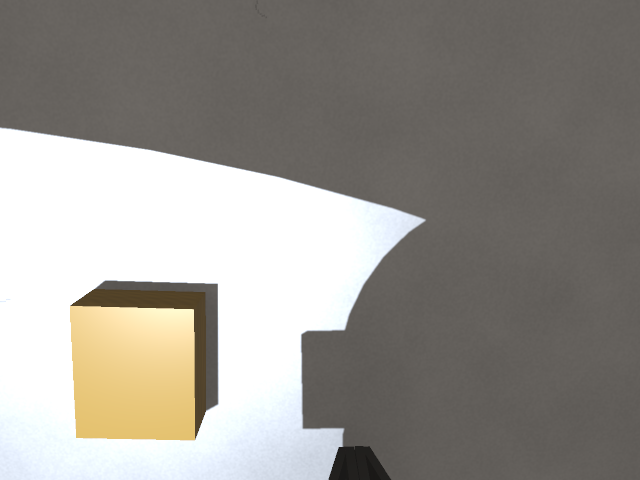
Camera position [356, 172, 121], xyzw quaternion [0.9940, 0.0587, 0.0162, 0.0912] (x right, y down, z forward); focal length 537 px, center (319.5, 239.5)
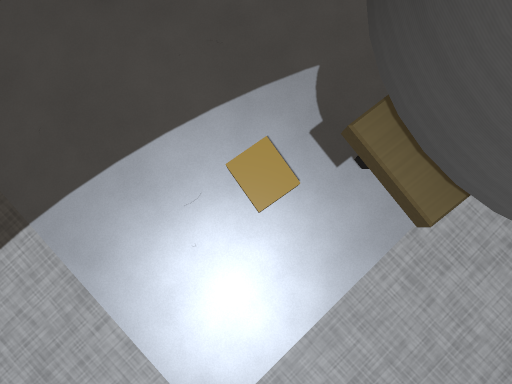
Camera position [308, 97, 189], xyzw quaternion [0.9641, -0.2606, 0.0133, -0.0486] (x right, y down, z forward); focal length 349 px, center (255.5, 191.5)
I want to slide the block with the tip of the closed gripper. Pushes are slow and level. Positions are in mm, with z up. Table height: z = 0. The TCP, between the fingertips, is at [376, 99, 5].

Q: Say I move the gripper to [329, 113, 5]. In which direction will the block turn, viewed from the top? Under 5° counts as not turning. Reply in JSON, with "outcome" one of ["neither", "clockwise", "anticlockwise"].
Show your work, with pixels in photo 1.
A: The push goes from [354, 458] to [161, 381].
In photo 1, it goes mostly left.
The center of mass is at [143, 362].
The push's line passes below the center of mass.
Pushing left, below the center of mass, turns it clockwise.
Answer: {"outcome": "clockwise"}
